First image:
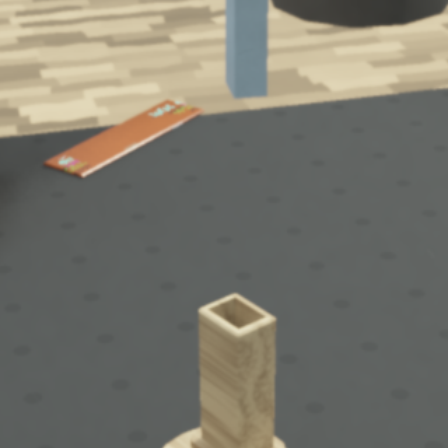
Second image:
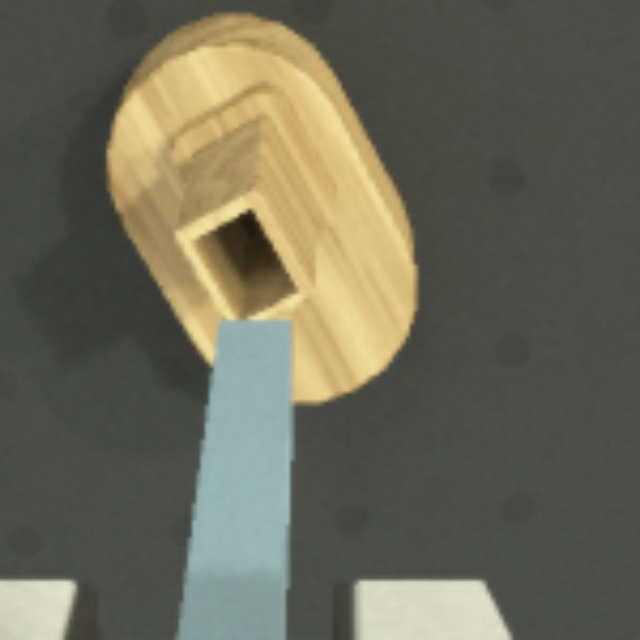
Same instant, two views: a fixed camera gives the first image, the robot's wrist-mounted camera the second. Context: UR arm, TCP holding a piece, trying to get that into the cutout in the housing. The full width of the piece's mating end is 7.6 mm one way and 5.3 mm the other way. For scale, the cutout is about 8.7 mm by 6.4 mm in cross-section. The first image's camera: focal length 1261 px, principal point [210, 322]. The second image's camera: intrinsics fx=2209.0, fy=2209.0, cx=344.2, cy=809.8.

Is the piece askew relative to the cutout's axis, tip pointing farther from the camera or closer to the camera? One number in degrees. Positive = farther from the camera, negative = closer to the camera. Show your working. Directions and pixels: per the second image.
Tip at [256, 370]
30 mm back along its center line: [243, 528]
If it were straight, that would be at [239, 537]
The difference has a component of 9.2 px closer to the camera
At about 14.71 px/mm, that's 9.2 / 14.71 = 0.6 mm
Its tail end leans asin(0.6 / 30) = 1° that way, so its tip points farther from the camera
Final answer: 1
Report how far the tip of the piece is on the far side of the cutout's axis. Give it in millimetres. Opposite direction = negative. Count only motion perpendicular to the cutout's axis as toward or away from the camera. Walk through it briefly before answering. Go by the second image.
The second image: tip at [256, 370], cutout at [245, 266]
The first image: tip at [245, 89], cutout at [236, 312]
Let g be the gap along the axis, d the offset away from the second image's camera, and s the offset to the right in the second image
s ≈ 1.8 mm
In the second image it looks 7.3 mm out along the axis: 0.3 g + 0.95 d - 0.01 s = 7.3
In the first image it looks 35.7 mm out along the axis: 0.85 g - 0.53 d + 0.03 s = 35.7
Solving: g = 39.1 mm, d = -4.6 mm
Final answer: -4.6
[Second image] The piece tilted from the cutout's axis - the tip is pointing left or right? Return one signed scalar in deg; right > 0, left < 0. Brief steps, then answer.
Tip at [256, 370]
30 mm back along its center line: [243, 528]
If it were straight, that would be at [239, 537]
The difference has a component of 3.0 px right
At about 16.04 px/mm, that's 3.0 / 16.04 = 0.2 mm
Its tail end leans asin(0.2 / 30) = 0° that way
Final answer: 0
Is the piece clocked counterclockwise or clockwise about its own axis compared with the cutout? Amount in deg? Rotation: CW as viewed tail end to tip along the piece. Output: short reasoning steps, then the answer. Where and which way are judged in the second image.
Across its tip, its midline runs from [220, 370] to [291, 370]
Matched to the cutout, that would run from [225, 387] to [287, 354]
So it's rolled about 29° clockwise
Final answer: clockwise, 29°
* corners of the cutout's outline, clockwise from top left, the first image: [206, 308], [235, 296], [267, 316], [238, 329]
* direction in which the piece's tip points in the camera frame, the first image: [0.01, 0.86, 0.52]
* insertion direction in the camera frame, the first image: [0.01, 0.85, 0.53]
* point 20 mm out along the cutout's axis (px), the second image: [235, 341]
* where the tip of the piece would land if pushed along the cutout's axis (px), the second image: [271, 218]
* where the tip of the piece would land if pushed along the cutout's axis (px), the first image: [245, 298]
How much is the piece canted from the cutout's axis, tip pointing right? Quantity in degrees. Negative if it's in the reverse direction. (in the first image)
0
